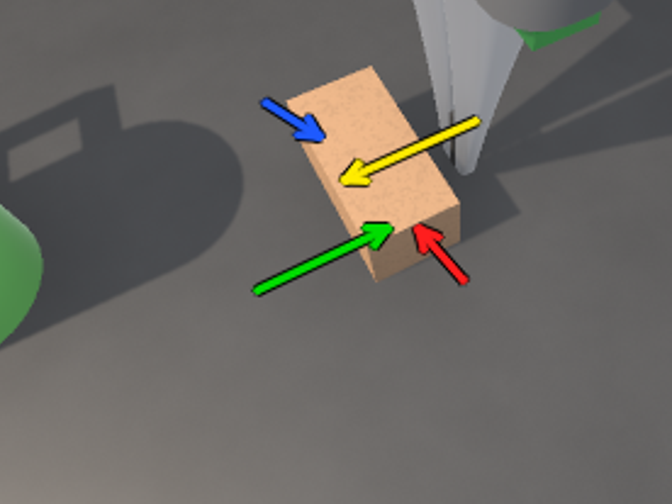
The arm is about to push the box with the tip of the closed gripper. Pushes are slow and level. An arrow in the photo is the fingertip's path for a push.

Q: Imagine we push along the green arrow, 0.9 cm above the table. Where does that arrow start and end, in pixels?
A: From (257, 290) to (387, 228)

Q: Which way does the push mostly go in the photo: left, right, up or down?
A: right

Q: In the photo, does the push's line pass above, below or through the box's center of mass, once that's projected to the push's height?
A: Below it

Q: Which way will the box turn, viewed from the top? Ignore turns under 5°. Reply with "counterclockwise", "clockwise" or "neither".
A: counterclockwise
